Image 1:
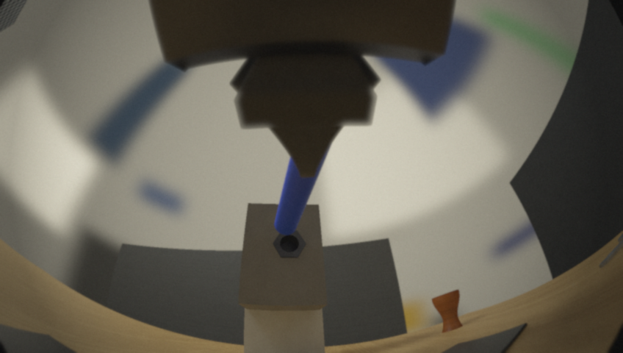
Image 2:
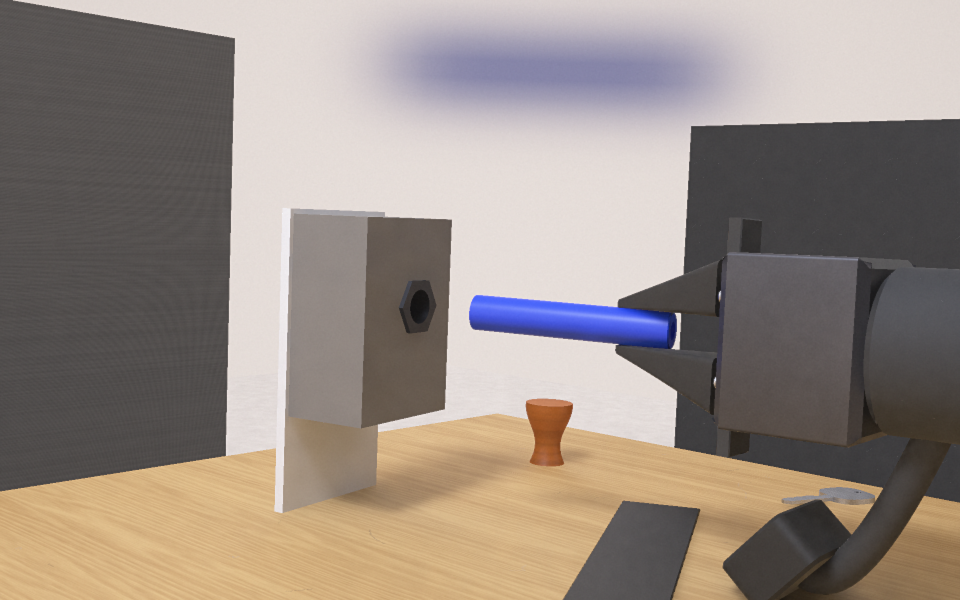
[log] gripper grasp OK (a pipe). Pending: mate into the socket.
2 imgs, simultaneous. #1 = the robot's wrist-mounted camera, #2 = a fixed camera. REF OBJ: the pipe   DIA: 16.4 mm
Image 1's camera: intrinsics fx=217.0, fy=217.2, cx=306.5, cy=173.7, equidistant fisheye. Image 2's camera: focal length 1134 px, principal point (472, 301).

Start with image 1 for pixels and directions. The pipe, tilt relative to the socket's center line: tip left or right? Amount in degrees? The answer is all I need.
left, 8 degrees

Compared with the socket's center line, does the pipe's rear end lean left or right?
right
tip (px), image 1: (285, 224)
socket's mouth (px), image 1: (289, 243)
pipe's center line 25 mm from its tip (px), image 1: (291, 207)
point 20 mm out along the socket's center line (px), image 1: (289, 233)
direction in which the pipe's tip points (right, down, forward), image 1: [-0.23, 0.64, 0.74]
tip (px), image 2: (476, 312)
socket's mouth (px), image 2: (420, 306)
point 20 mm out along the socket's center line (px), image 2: (454, 309)
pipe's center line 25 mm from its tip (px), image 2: (526, 317)
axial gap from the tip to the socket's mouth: 34.0 mm
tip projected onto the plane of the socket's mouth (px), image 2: (416, 306)
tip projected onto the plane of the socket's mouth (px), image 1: (285, 243)
